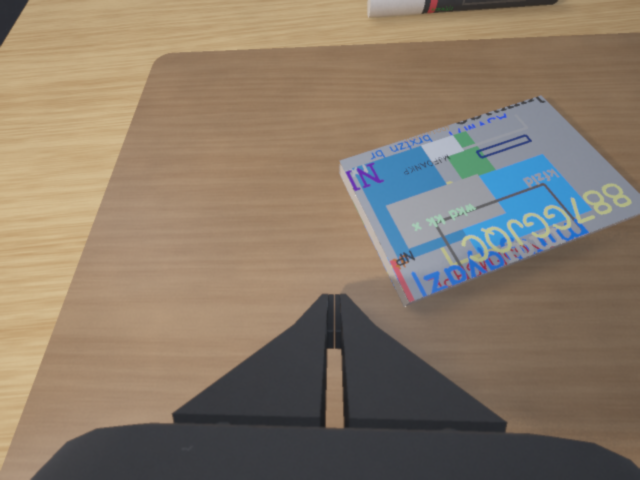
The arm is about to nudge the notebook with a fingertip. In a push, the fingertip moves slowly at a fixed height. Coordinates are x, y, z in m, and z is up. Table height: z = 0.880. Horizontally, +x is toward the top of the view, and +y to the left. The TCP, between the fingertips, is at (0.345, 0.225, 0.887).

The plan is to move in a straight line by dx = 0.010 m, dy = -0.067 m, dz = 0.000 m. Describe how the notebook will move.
It slides, and turns counterclockwise by about 20° (seen from above).

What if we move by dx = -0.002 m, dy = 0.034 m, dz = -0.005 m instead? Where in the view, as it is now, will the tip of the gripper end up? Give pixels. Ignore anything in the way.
(261, 308)

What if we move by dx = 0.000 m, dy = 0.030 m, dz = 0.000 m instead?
(268, 301)

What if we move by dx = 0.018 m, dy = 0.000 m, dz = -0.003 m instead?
(333, 266)
